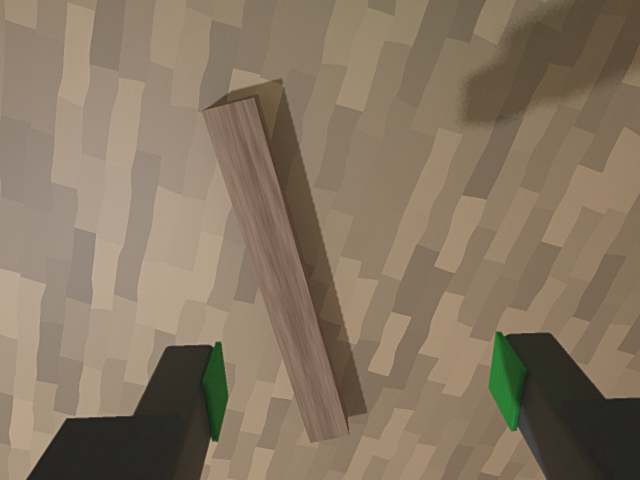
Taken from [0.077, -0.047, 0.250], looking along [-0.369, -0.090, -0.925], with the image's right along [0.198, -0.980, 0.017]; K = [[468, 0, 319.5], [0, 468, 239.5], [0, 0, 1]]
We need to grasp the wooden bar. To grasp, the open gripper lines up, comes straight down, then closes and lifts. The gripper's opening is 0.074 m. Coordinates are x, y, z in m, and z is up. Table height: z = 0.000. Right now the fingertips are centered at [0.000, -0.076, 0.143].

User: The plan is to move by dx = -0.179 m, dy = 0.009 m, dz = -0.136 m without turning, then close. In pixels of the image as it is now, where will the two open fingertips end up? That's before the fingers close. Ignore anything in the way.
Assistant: [213, 451] and [321, 447]

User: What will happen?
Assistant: The fingers miss it, and close on air.

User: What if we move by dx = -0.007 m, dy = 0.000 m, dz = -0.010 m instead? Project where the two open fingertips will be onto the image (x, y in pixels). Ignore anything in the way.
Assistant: [228, 367] and [471, 359]

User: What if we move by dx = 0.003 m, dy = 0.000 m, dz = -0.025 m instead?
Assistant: [239, 312] and [466, 304]

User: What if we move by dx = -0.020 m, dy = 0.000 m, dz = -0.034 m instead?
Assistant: [234, 355] and [439, 347]

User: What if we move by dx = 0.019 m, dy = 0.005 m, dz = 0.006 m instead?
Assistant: [209, 319] and [504, 309]

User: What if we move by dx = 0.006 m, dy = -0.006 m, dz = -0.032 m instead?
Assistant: [262, 296] and [480, 289]

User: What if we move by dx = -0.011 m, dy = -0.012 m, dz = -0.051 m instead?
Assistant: [275, 313] and [465, 306]

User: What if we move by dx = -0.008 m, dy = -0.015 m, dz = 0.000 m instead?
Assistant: [273, 400] and [530, 391]

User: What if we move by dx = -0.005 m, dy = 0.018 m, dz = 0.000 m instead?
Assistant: [156, 373] and [422, 363]
